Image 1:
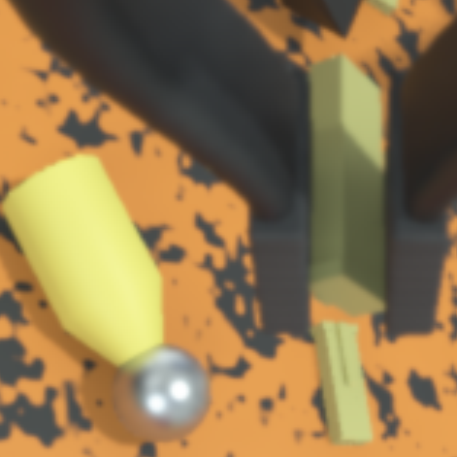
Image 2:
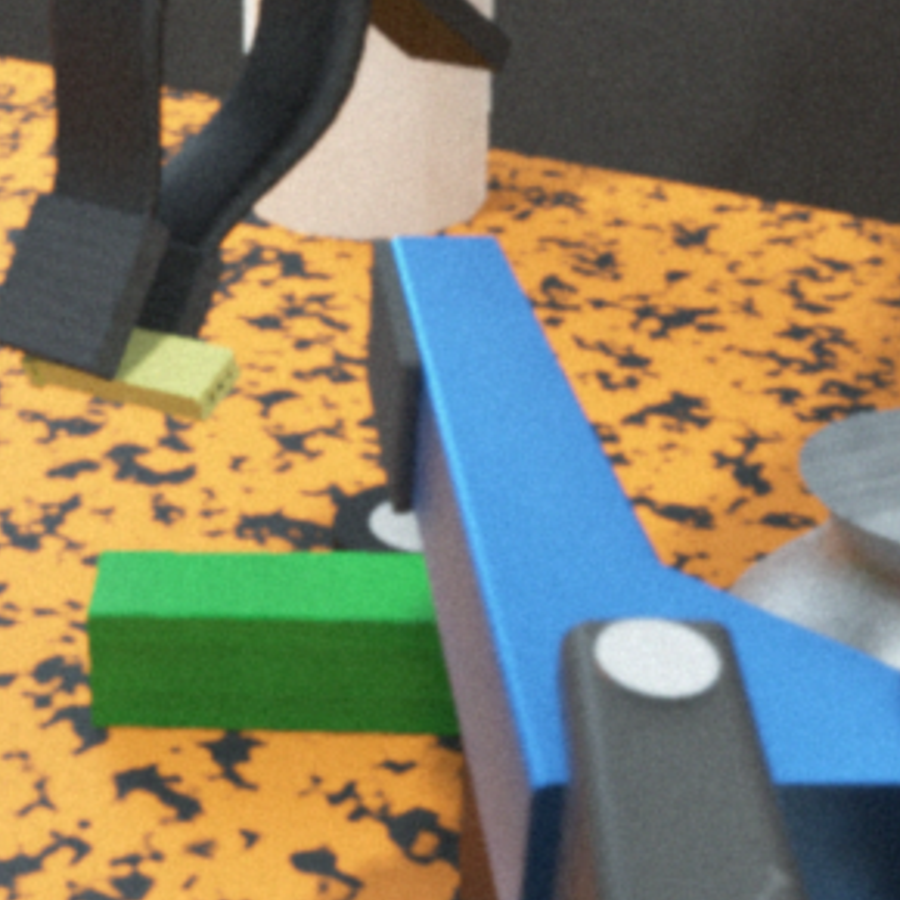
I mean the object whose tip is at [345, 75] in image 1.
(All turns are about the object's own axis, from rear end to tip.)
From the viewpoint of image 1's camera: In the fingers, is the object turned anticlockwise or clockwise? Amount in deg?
anticlockwise, 31.1°

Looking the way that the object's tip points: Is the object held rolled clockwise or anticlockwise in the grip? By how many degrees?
anticlockwise, 31.1°

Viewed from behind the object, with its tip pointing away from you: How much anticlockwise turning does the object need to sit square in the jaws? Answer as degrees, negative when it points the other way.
-31.1
